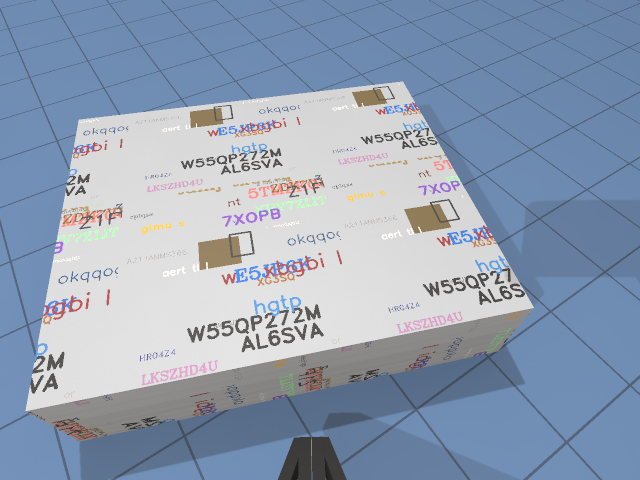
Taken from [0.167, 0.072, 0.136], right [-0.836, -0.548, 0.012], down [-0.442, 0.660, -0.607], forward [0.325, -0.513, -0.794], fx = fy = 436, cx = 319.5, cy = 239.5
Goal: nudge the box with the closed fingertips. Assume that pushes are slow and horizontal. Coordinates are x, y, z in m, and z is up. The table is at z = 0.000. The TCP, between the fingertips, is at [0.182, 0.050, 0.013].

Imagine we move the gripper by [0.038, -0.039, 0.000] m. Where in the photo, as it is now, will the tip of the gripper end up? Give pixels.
[282, 271]

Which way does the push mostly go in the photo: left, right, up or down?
up

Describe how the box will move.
It slides along with almost no turn.
